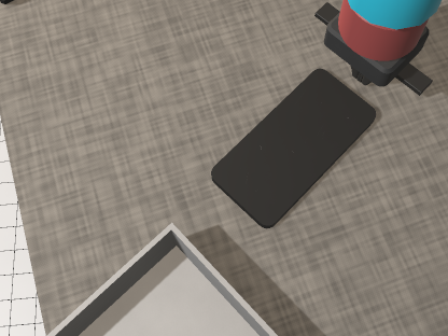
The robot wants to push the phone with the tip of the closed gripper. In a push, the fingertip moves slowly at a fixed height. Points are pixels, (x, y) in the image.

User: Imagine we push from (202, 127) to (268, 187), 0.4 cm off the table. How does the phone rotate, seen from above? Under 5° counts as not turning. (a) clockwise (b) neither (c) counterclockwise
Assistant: c
